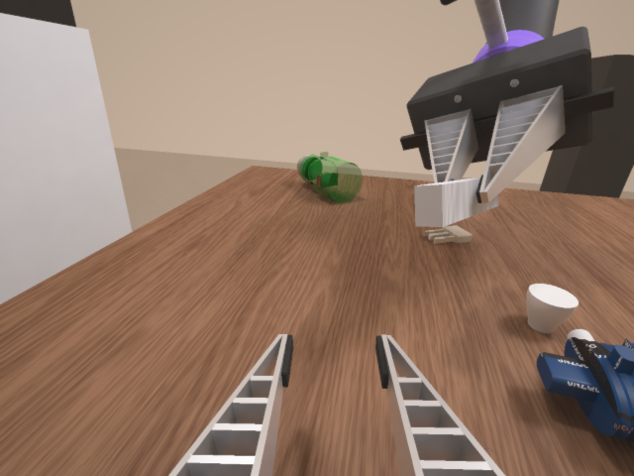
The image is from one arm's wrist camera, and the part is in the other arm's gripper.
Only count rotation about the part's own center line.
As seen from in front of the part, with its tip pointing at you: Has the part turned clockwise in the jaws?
yes

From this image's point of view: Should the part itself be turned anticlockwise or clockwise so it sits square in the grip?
anticlockwise
